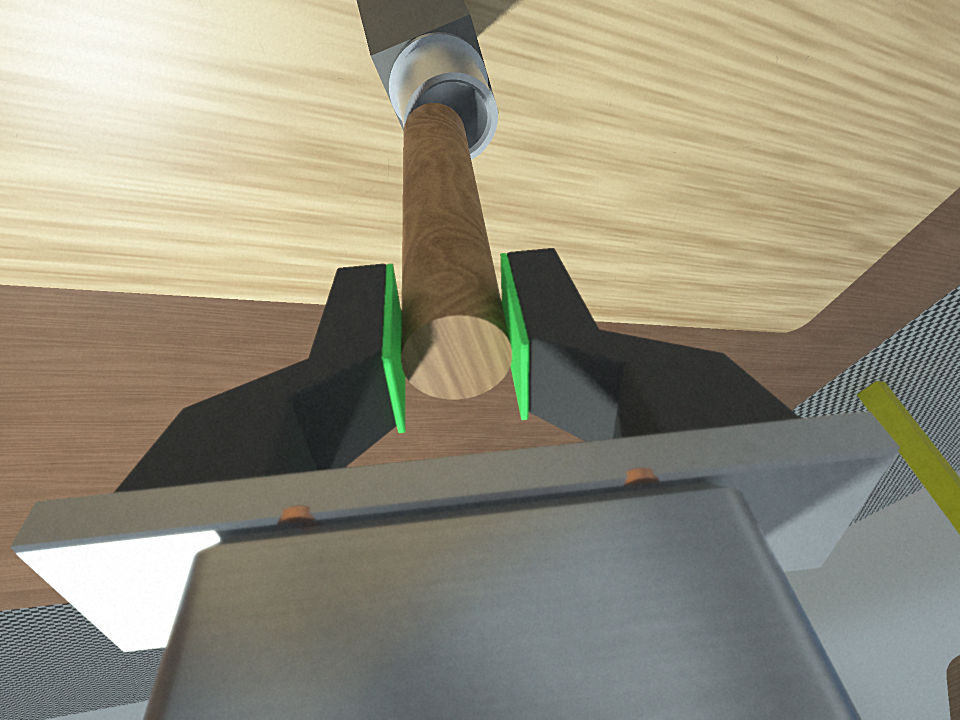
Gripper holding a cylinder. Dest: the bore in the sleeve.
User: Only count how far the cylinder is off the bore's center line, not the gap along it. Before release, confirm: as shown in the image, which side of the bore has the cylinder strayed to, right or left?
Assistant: Left
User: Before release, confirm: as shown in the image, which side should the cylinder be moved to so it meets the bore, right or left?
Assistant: Right
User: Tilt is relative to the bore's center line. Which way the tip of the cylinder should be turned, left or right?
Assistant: It should be turned to the left.
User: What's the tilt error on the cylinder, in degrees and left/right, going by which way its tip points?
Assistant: 4.0° right
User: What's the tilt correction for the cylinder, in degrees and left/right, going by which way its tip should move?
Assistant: 4.0° left
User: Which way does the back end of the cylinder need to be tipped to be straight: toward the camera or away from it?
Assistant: The back end needs to be tipped away from the camera.
